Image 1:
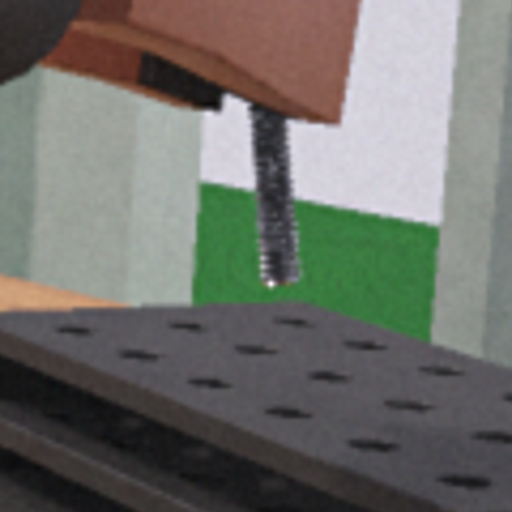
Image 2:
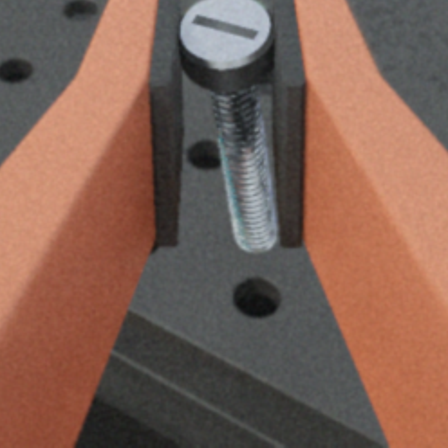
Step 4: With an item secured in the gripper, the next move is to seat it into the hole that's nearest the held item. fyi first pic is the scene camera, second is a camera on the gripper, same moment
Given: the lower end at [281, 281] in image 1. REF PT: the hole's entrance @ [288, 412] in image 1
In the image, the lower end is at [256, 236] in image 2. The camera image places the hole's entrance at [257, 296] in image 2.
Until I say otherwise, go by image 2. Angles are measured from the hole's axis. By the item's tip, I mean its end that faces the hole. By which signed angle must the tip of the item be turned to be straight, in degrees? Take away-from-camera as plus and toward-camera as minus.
-8°

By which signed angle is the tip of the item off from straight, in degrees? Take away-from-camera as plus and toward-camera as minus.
+8°

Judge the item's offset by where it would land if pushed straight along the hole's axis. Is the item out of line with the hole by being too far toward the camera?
Yes

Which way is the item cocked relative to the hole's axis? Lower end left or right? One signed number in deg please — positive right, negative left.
5

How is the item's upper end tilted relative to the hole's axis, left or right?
Left
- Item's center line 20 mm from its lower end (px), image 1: [270, 145]
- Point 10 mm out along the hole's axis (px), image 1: [293, 345]
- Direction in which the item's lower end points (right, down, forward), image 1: [0.08, 0.97, 0.23]
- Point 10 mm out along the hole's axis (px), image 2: [258, 255]
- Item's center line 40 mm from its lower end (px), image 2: [228, 49]
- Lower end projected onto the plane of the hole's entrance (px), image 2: [254, 321]
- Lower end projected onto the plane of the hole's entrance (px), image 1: [271, 416]
